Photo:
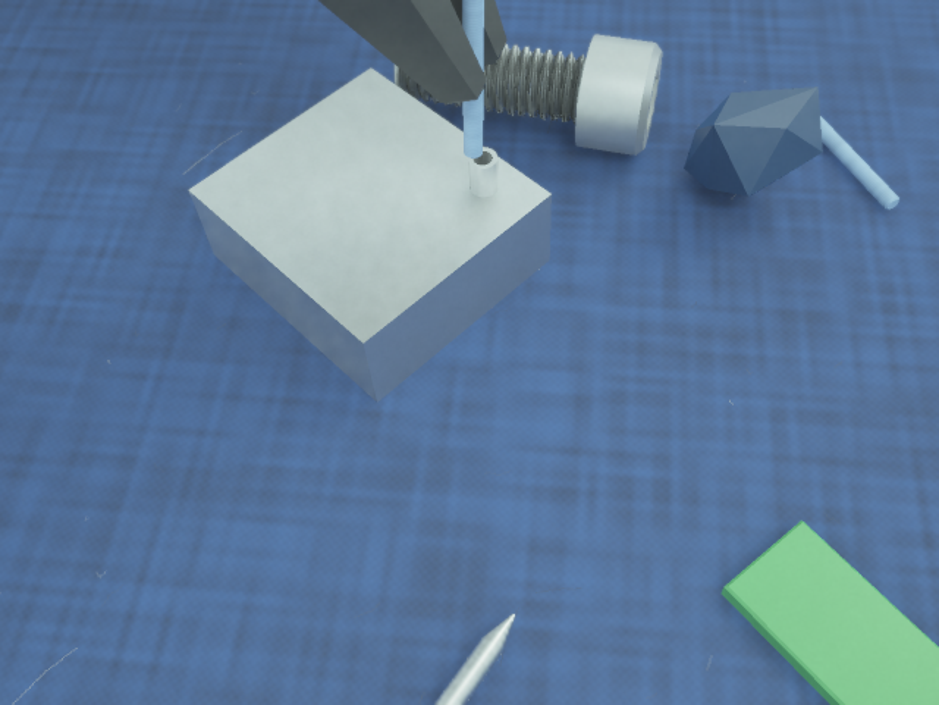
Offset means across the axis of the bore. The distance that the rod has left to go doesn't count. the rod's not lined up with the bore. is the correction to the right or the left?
to the right

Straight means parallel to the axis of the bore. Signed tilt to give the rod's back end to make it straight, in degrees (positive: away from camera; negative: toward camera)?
-5°

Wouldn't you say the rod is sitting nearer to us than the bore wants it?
Yes

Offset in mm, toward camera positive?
6.4 mm

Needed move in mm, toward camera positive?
-6.4 mm

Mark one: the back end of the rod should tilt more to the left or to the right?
left
